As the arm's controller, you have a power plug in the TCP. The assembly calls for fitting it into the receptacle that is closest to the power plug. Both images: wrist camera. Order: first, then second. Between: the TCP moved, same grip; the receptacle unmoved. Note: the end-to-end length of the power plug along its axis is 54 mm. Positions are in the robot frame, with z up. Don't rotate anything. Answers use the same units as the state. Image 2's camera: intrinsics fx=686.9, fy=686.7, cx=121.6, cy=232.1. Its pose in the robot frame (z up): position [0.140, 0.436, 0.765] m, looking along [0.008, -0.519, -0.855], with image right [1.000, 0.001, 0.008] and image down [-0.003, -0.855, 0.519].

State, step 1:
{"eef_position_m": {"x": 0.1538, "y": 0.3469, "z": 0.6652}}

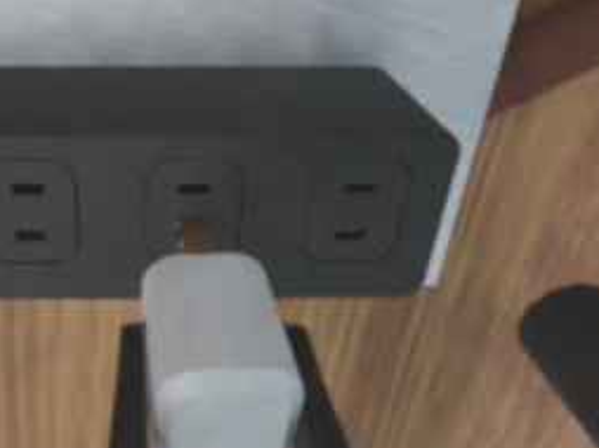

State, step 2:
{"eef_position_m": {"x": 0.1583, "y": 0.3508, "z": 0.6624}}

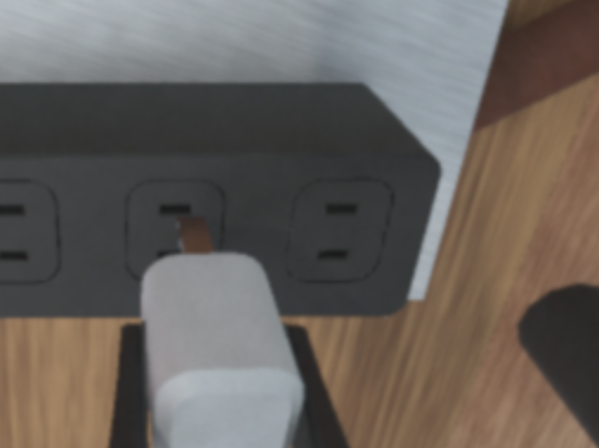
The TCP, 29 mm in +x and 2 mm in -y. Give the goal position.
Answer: {"x": 0.1873, "y": 0.3488, "z": 0.6624}
